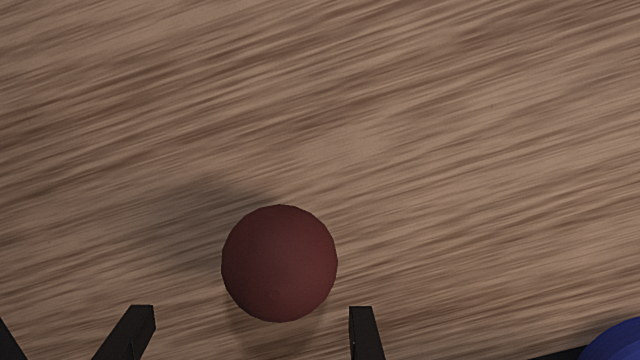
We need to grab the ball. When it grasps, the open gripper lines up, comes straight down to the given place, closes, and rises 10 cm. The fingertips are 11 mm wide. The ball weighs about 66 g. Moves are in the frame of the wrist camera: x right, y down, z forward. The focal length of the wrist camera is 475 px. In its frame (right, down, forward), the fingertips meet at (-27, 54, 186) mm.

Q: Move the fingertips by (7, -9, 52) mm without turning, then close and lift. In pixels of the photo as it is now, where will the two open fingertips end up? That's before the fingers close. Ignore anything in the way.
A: (205, 267) and (356, 268)

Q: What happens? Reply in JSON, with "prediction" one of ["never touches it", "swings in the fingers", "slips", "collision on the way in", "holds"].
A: {"prediction": "holds"}
